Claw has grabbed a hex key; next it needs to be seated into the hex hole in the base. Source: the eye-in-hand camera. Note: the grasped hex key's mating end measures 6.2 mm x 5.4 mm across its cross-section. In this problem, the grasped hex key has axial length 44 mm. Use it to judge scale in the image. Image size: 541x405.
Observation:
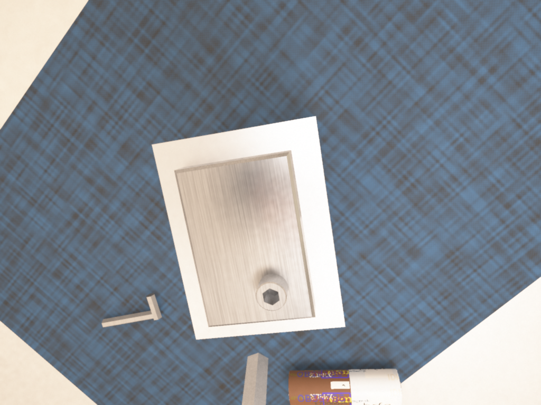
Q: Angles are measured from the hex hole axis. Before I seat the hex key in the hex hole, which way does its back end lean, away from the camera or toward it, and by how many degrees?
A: Away from the camera, by 8 degrees.
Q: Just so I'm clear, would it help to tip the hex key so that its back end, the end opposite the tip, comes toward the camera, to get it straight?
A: Yes
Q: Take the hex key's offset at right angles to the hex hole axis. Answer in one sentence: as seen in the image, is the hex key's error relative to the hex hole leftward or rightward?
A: Its error is rightward.
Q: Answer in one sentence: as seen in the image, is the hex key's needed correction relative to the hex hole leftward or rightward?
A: Its needed correction is leftward.
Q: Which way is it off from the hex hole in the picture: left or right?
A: Right
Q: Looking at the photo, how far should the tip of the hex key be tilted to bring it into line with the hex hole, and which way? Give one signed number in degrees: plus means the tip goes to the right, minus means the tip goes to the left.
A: 7°
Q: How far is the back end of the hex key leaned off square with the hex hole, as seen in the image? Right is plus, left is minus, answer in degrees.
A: 7°
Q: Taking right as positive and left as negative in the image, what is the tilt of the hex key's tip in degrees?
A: -7°
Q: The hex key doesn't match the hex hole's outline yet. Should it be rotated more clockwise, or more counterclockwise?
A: It should be rotated more counterclockwise.
